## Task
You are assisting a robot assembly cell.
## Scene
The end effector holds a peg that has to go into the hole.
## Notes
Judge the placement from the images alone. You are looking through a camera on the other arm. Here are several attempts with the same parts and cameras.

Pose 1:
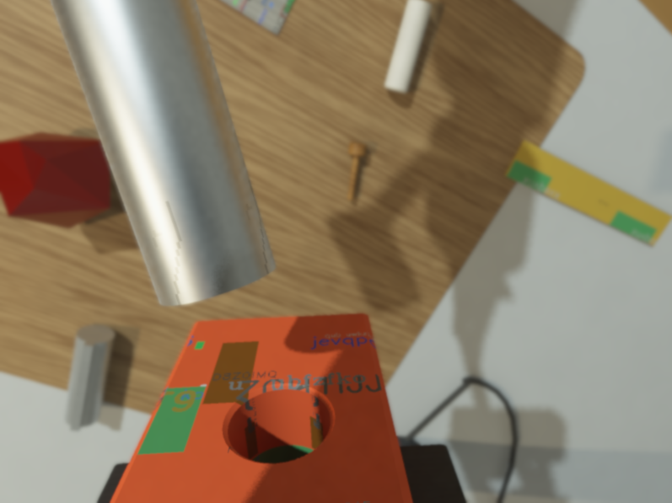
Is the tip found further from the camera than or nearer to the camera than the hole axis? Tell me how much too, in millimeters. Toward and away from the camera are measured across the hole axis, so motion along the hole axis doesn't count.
nearer, 0.6 mm

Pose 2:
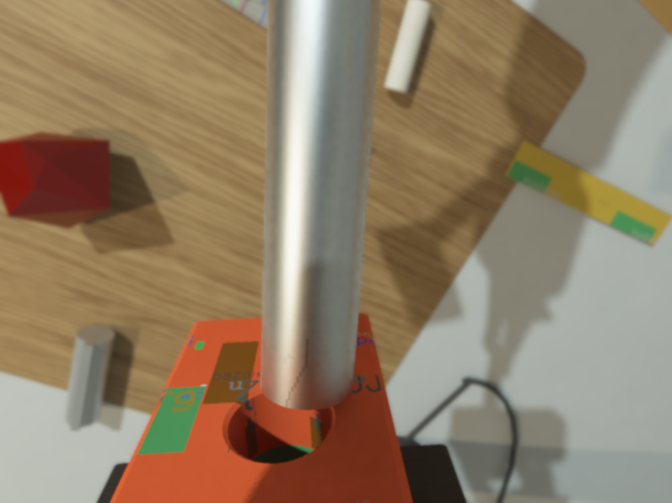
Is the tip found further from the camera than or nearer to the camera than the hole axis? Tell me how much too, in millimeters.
further, 4.3 mm
